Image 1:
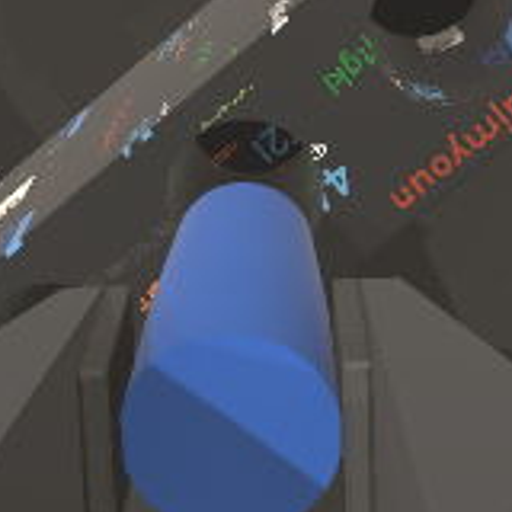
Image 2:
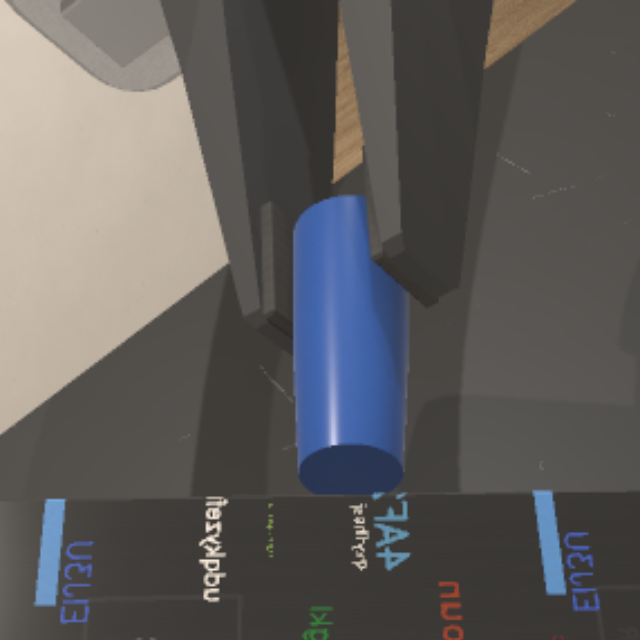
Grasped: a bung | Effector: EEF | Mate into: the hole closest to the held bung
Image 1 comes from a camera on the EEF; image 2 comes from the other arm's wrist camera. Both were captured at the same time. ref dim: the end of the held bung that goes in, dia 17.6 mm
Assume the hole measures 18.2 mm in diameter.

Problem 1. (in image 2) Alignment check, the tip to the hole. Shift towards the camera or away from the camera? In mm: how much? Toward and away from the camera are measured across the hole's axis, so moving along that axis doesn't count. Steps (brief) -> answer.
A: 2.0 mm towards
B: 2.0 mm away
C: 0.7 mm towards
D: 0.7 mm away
Image 2: tip at (350, 474), hole at (342, 541)
Image 1: tip at (244, 247), hole at (245, 196)
Let g be the gap along the axis, d the offset away from image 2's camera, and s the offset to the right in image 2
s ≈ 1.5 mm
In image 2 it looks 9.4 mm out along the axis: 0.88 g - 0.47 d = 9.4
In image 1 it looks 5.6 mm out along the axis: 0.27 g + 0.72 d + 0.65 s = 5.6
Solving: g = 11.8 mm, d = 2.0 mm
=> A
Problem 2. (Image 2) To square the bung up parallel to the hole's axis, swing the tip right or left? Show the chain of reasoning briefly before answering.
Tip at (350, 474)
30 mm back along its center line: (350, 312)
If it were straight, that would be at (343, 307)
The difference has a component of 7.2 px right
At about 6.49 px/mm, that's 7.2 / 6.49 = 1.1 mm
Its back end leans asin(1.1 / 30) = 2° that way, so its tip points left
=> right
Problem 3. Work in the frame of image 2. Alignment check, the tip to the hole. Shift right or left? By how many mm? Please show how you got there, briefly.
Tip at (350, 474), hole at (342, 541)
Gap along the axis ≈ 11.7 mm
Pushed straight in, it lands at (354, 547)
Its miss has a component of 11.0 px right
Scale that way ≈ 7.38 px/mm
Offset = 11.0 / 7.38 = 1.5 mm
=> left, 1.5 mm
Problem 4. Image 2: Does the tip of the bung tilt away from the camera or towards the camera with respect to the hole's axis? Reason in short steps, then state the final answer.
Tip at (350, 474)
30 mm back along its center line: (350, 312)
If it were straight, that would be at (343, 307)
The difference has a component of 5.0 px away from the camera
At about 4.19 px/mm, that's 5.0 / 4.19 = 1.2 mm
Its back end leans asin(1.2 / 30) = 2° that way, so its tip points towards the camera
=> towards
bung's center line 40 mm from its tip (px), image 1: (232, 408)
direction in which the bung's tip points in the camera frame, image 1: [0.01, -0.31, 0.95]
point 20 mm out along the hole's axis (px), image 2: (338, 417)
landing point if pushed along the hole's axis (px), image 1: (246, 217)
